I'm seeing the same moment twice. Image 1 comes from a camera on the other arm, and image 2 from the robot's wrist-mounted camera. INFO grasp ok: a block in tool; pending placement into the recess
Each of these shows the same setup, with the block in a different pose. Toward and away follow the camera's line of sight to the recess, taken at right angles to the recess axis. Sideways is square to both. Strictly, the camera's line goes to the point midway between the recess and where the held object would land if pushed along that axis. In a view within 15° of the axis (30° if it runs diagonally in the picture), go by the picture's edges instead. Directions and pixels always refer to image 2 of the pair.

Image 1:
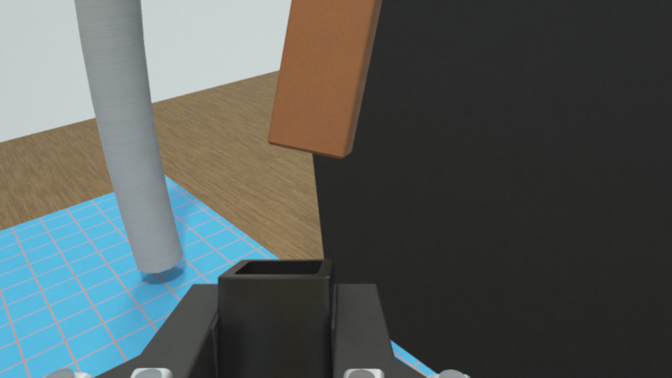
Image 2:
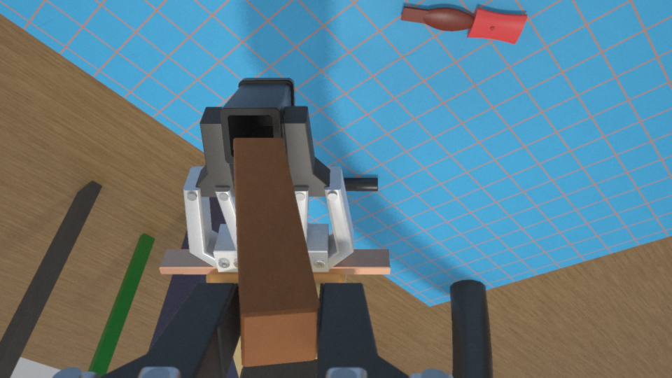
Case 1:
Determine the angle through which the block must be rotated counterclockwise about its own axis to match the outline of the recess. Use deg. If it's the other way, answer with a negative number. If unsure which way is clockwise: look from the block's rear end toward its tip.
+5
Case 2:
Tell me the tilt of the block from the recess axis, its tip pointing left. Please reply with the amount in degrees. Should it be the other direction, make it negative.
+15
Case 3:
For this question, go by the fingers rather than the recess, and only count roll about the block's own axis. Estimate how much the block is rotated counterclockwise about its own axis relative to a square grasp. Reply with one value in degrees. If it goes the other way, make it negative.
-6
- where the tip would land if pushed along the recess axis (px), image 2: (268, 134)
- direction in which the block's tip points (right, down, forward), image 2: [-0.19, -0.54, 0.82]
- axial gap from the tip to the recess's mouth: 27 mm

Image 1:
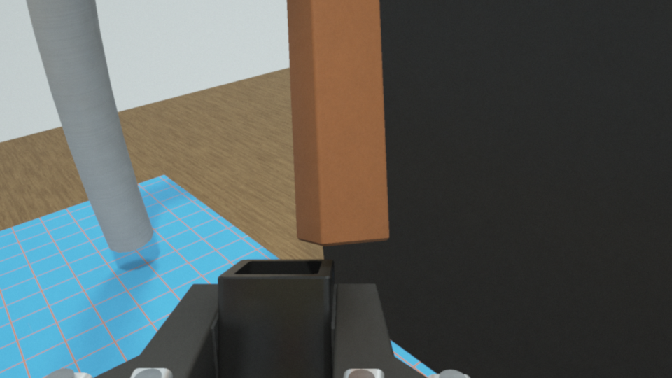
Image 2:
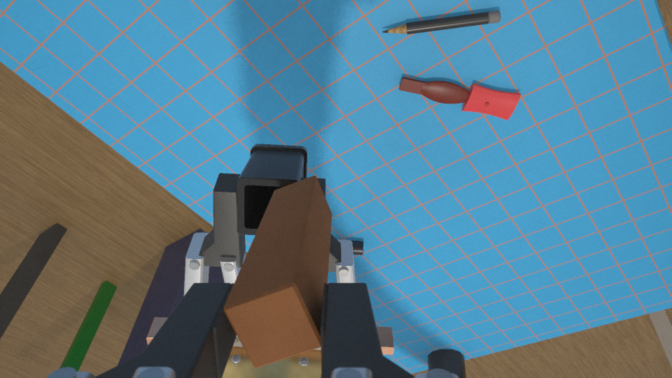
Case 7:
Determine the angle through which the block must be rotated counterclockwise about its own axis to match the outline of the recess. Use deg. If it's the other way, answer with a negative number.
-25
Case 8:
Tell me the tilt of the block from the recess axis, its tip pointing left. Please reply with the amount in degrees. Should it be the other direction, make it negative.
-2
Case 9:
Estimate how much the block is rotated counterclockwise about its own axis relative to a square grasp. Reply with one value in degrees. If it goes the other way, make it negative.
+21
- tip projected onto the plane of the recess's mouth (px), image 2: (303, 197)
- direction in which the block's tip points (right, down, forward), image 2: [0.02, -0.31, 0.95]
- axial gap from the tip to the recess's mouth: 6 mm

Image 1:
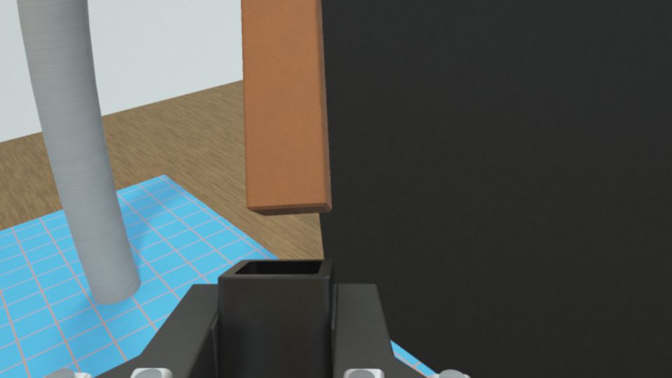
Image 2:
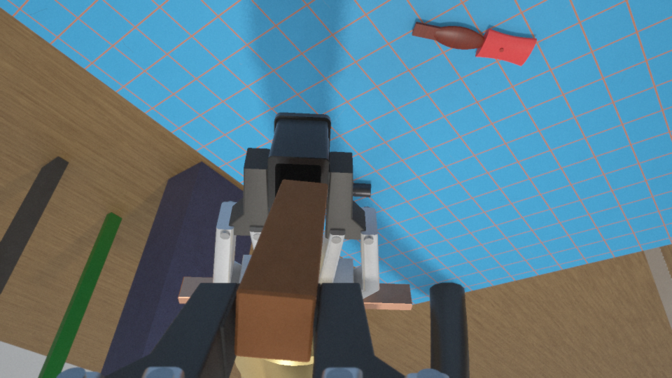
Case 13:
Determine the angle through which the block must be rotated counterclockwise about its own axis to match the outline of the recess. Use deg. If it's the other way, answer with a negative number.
+2
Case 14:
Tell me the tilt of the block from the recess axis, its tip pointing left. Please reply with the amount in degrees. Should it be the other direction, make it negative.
-3
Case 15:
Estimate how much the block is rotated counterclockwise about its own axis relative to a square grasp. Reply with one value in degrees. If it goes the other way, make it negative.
-6
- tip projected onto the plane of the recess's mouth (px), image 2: (304, 187)
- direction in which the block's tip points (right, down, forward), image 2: [0.02, -0.31, 0.95]
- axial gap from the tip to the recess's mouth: 13 mm

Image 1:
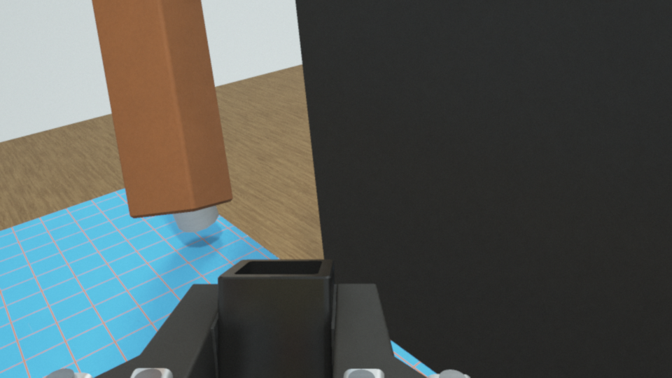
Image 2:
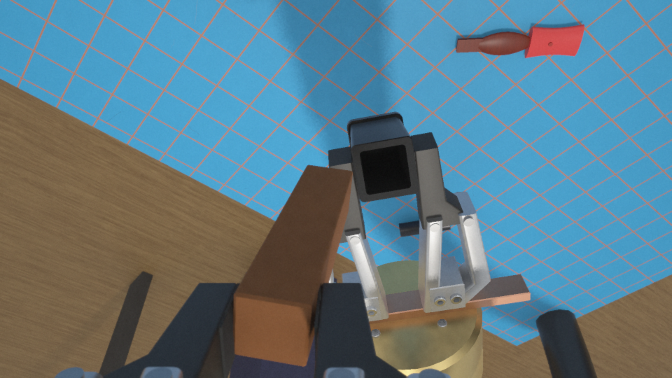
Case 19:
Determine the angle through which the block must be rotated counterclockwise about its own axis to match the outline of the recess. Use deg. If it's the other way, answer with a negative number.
+16
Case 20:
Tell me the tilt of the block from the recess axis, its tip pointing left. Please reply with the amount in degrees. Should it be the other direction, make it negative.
-7
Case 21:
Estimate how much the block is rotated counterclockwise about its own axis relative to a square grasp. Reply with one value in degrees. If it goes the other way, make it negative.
-6
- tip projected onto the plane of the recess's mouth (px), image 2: (329, 178)
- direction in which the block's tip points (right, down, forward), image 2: [0.14, -0.38, 0.91]
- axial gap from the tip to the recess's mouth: 14 mm

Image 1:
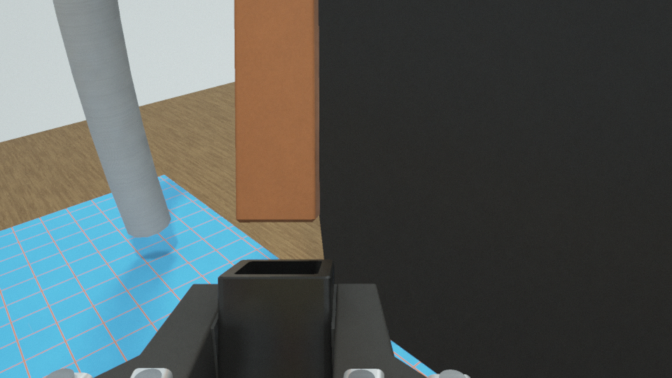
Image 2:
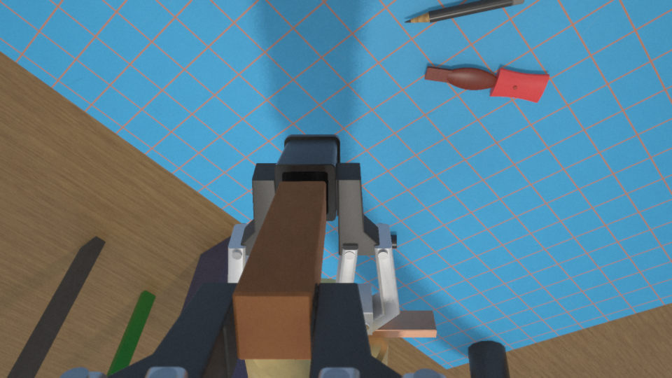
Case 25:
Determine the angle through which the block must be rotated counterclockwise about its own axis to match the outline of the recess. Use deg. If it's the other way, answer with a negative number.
0
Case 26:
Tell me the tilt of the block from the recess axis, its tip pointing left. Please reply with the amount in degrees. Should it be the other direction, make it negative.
0
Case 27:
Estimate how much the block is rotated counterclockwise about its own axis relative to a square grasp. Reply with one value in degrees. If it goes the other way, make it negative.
0
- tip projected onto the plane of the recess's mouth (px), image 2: (305, 193)
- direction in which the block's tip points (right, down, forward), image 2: [0.02, -0.31, 0.95]
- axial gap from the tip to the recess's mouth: 11 mm
